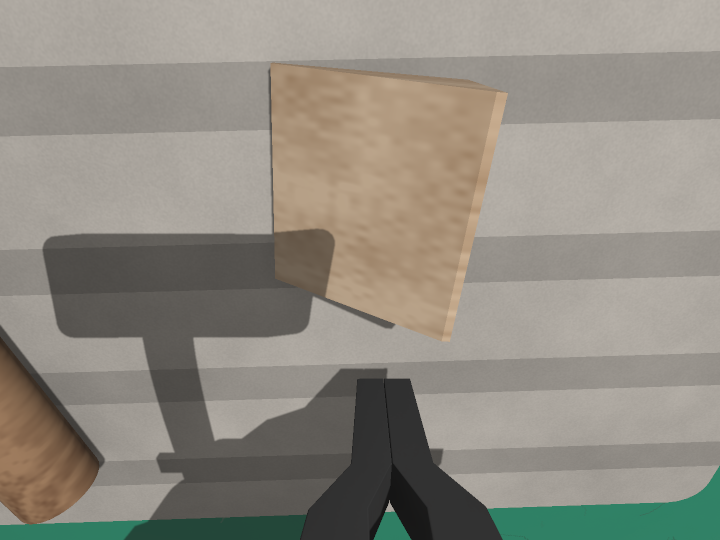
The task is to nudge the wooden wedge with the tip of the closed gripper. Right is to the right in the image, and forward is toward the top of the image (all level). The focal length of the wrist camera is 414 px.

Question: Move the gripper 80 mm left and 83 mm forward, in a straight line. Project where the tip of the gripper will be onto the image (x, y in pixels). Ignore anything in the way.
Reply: [7, 114]

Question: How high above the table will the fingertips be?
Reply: 14 mm

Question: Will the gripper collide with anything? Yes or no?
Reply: No
